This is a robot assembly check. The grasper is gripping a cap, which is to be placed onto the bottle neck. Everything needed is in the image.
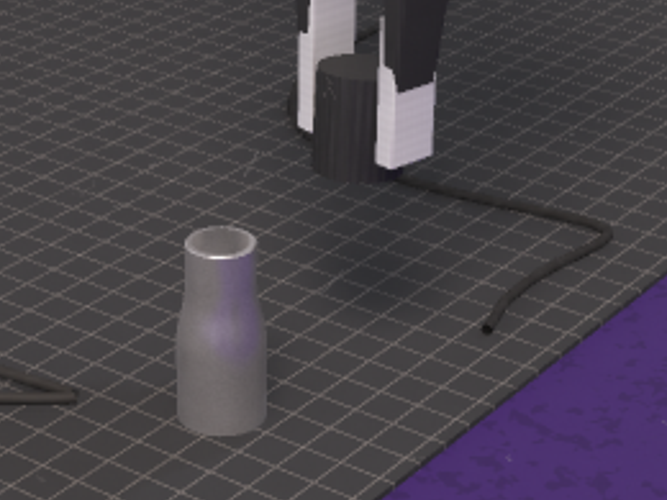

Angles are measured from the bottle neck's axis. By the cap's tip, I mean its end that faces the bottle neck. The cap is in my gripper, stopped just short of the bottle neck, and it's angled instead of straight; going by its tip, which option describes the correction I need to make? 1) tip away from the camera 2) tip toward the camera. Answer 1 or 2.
1
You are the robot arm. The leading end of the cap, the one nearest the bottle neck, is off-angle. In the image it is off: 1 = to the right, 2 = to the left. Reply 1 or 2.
2
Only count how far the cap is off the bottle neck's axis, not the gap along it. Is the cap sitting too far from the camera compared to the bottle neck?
Yes
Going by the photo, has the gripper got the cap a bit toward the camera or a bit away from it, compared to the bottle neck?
A bit away from the camera, 25.8 mm.
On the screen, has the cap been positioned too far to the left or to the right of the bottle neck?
It has been positioned too far to the right.
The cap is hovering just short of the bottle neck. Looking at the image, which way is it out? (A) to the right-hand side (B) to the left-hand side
A
